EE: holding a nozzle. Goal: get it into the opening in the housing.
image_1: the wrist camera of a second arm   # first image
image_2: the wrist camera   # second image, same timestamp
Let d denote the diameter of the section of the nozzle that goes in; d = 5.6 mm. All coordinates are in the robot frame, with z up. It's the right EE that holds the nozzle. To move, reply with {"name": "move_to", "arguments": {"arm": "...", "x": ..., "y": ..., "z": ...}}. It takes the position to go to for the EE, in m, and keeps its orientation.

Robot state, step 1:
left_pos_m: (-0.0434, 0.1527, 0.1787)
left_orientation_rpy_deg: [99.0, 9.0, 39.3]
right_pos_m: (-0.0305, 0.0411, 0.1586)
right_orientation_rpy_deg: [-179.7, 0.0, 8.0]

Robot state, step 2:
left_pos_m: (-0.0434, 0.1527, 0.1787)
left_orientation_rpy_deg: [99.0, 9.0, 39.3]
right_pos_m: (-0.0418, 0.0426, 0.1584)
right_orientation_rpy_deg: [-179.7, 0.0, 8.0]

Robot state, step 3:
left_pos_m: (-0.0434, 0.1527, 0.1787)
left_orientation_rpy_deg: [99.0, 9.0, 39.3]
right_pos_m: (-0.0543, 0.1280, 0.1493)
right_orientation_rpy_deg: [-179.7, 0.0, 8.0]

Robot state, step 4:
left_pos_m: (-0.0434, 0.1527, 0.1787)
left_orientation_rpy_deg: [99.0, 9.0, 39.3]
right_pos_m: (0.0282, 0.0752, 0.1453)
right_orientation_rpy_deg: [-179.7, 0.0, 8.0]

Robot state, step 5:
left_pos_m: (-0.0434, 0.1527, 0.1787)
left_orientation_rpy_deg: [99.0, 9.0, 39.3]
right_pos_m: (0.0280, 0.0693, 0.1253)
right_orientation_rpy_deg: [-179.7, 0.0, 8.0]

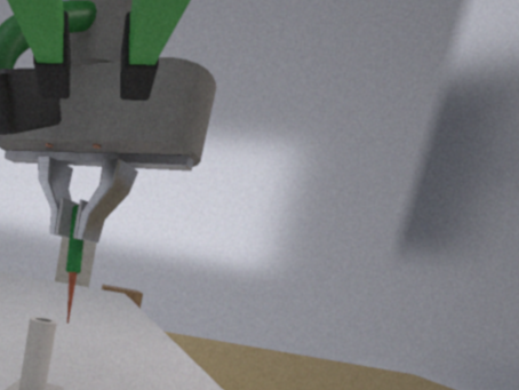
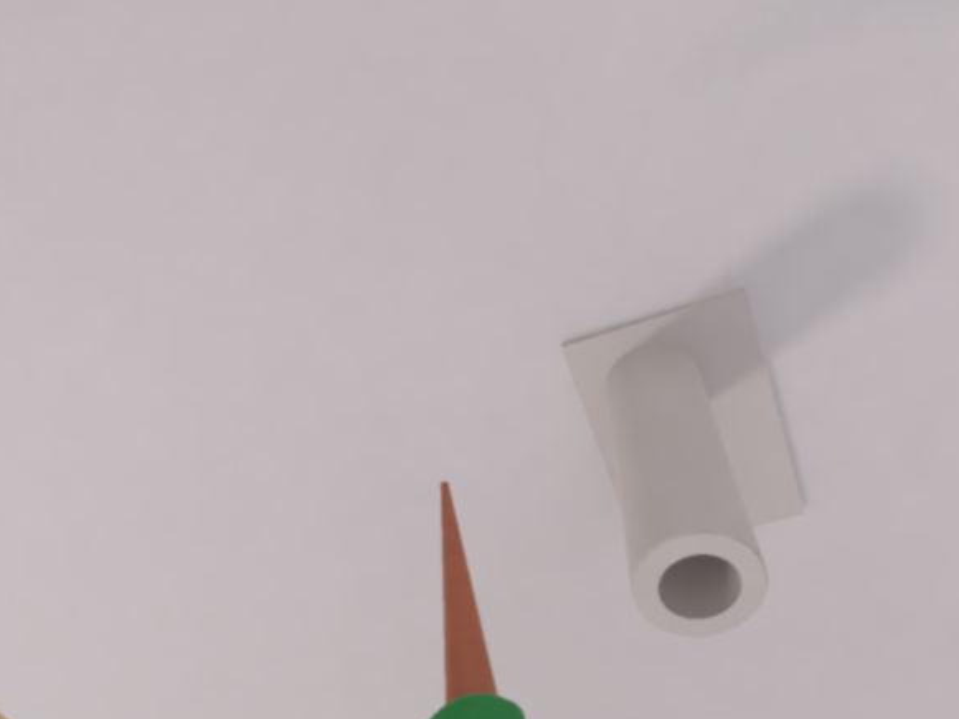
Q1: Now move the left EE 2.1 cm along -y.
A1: {"name": "move_to", "arguments": {"arm": "left", "x": -0.0434, "y": 0.1317, "z": 0.1787}}
